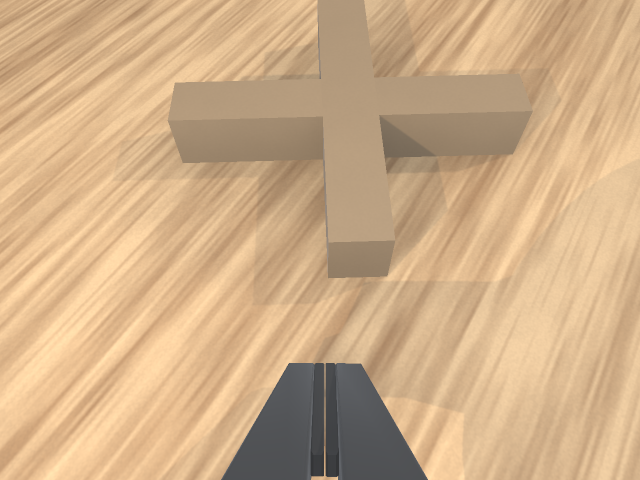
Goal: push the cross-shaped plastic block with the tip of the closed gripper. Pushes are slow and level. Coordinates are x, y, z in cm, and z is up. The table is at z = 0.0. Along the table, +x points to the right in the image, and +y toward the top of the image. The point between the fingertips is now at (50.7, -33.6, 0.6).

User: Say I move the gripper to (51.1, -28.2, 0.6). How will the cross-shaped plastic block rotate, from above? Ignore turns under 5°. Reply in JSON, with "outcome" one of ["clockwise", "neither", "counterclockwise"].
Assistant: {"outcome": "neither"}

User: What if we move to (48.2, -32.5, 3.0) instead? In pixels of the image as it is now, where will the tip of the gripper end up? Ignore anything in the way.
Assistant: (203, 285)

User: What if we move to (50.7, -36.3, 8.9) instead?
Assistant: (327, 371)

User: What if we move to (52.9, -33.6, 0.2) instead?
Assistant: (412, 377)
